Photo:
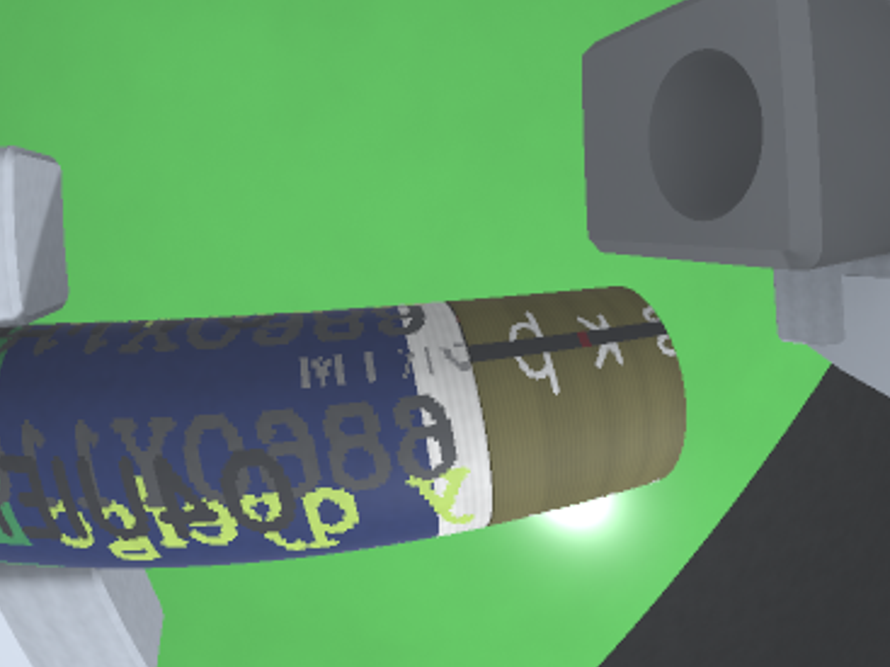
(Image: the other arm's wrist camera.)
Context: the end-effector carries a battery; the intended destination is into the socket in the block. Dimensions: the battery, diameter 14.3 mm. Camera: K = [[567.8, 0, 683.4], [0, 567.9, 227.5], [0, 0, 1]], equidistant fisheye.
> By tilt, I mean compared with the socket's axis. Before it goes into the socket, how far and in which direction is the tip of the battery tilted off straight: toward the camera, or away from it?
4° toward the camera
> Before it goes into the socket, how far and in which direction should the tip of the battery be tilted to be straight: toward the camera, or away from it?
4° away from the camera
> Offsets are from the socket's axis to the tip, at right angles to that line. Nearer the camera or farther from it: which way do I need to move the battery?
Farther from it.
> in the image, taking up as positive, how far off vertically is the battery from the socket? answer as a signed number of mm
-19 mm
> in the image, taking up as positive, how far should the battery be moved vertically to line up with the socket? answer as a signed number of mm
+19 mm
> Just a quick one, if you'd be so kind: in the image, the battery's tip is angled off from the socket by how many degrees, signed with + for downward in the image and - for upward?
+2°
